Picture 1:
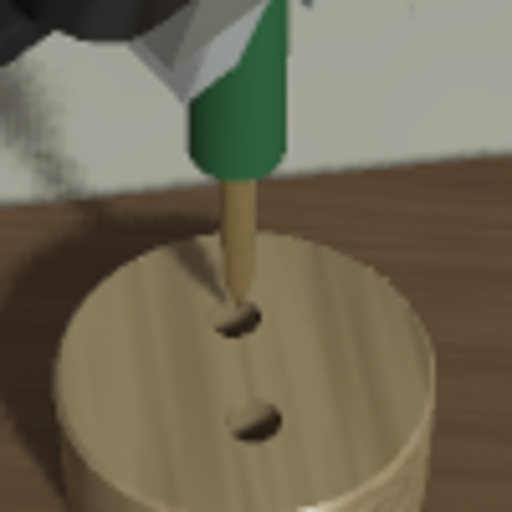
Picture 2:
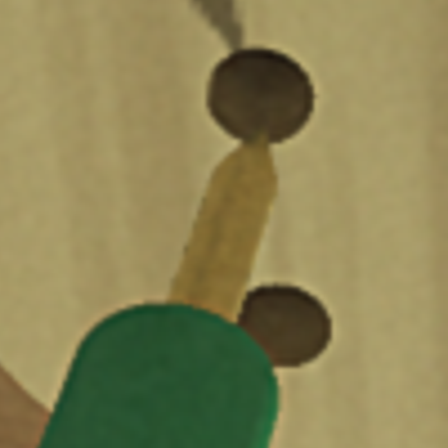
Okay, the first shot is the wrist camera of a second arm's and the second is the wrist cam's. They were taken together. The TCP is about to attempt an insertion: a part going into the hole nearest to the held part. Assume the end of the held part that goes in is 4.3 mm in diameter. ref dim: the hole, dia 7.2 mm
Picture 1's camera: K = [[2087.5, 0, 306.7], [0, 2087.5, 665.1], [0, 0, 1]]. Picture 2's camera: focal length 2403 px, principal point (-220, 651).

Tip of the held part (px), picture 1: (239, 307)
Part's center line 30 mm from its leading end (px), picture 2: (169, 404)

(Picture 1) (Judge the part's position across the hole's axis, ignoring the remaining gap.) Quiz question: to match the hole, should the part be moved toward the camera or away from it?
Away from it

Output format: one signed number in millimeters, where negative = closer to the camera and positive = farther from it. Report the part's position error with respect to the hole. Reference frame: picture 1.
-0.8
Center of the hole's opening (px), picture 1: (233, 317)

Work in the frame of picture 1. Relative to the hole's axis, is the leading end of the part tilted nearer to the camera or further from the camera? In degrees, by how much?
0°

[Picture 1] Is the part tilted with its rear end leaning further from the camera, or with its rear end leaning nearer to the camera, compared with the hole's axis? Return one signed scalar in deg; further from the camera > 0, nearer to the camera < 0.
0
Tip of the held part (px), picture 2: (262, 131)

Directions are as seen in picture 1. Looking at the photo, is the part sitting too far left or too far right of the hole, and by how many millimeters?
Too far right, 0.7 mm
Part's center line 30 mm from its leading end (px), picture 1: (236, 138)
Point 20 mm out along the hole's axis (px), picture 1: (232, 209)
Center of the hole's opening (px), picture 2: (259, 97)
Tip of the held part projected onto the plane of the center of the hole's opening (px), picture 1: (239, 321)
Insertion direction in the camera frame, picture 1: [-0.02, 0.54, 0.84]
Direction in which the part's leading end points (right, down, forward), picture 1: [-0.02, 0.54, 0.84]
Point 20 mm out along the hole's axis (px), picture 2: (200, 265)
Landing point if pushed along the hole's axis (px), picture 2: (269, 109)
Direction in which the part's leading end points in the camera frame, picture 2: [0.31, -0.66, 0.68]

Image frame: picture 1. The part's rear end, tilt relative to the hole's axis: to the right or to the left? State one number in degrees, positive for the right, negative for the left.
0

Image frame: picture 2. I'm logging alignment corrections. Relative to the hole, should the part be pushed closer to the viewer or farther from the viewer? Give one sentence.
It should be pushed closer to the viewer.

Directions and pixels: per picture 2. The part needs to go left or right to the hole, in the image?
Left

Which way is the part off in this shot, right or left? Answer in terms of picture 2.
It's off to the right.
